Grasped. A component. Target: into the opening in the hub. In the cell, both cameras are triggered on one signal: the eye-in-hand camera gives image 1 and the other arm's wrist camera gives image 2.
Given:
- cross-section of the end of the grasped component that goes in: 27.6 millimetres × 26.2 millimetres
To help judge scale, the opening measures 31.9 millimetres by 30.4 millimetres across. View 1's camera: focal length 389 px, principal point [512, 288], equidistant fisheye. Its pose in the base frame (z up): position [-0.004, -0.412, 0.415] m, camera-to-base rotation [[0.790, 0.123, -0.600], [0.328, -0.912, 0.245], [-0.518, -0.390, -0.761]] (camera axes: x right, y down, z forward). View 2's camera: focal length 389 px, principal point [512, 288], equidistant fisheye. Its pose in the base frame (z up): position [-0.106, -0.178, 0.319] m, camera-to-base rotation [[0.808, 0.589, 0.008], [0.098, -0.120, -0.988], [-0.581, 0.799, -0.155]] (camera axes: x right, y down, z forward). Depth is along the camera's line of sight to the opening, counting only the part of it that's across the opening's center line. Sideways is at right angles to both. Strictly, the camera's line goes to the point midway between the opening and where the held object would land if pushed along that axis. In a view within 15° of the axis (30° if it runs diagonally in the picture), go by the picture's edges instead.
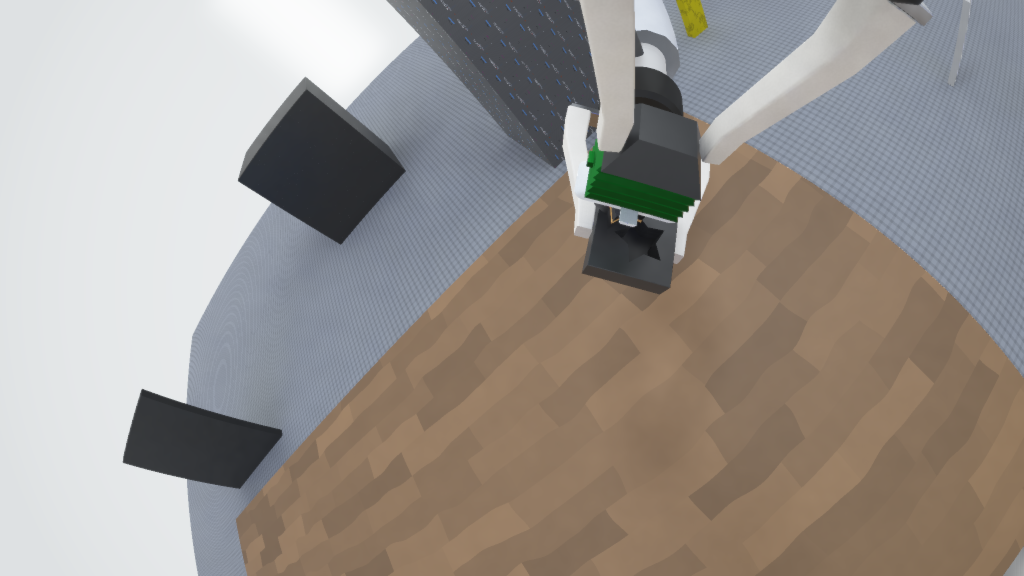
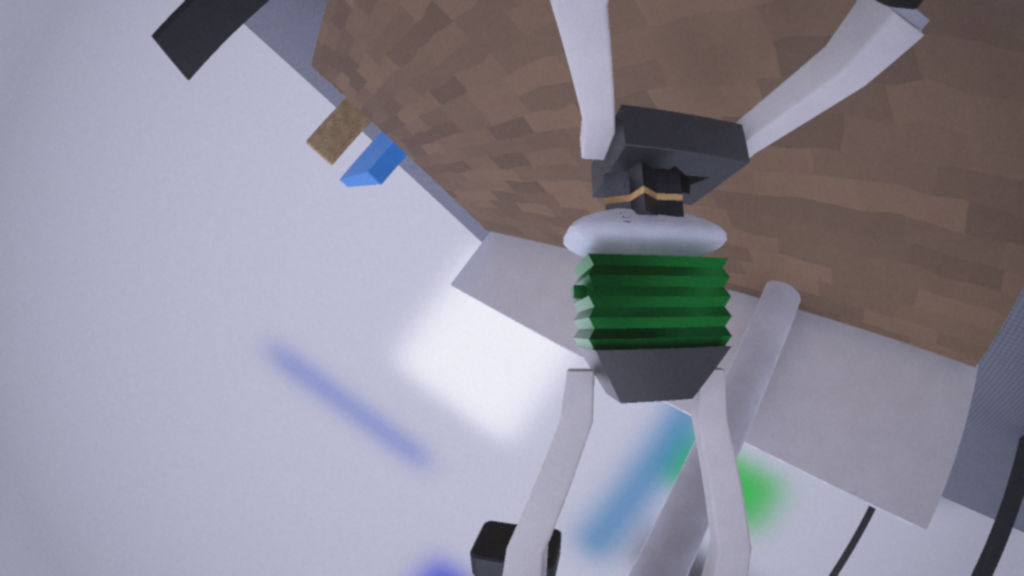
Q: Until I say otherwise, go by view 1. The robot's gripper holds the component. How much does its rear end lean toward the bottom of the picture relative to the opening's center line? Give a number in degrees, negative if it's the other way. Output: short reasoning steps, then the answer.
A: Tip at [617, 210]
50 mm back along its center line: [646, 165]
If it were straight, that would be at [645, 164]
The difference has a component of 1.2 px toward the bottom of the picture
At about 1.84 px/mm, that's 1.2 / 1.84 = 0.7 mm
Its rear end leans asin(0.7 / 50) = 1° that way, so its tip points toward the top of the picture
Answer: 1

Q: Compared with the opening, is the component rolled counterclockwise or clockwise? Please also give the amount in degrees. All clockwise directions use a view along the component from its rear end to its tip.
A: counterclockwise, 2°

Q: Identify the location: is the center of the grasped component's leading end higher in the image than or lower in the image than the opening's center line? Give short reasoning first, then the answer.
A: Tip at [617, 210], opening at [641, 239]
Gap along the axis ≈ 3.4 mm
Pushed straight in, it lands at [615, 213]
Its miss has a component of 25.1 px toward the top of the picture
Scale that way ≈ 1.59 px/mm
Offset = 25.1 / 1.59 = 15.8 mm
Answer: higher

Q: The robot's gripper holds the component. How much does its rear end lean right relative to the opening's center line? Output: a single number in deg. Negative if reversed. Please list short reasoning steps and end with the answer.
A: Tip at [617, 210]
50 mm back along its center line: [646, 165]
If it were straight, that would be at [645, 164]
The difference has a component of 0.6 px right
At about 2.0 px/mm, that's 0.6 / 2.0 = 0.3 mm
Its rear end leans asin(0.3 / 50) = 0° that way
Answer: 0
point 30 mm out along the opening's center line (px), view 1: [660, 217]
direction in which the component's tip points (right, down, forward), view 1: [-0.03, 0.24, 0.97]
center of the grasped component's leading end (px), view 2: [641, 175]
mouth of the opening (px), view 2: [671, 182]
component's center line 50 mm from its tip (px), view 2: [648, 312]
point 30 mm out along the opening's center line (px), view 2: [677, 254]
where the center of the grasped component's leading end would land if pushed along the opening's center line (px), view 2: [640, 167]
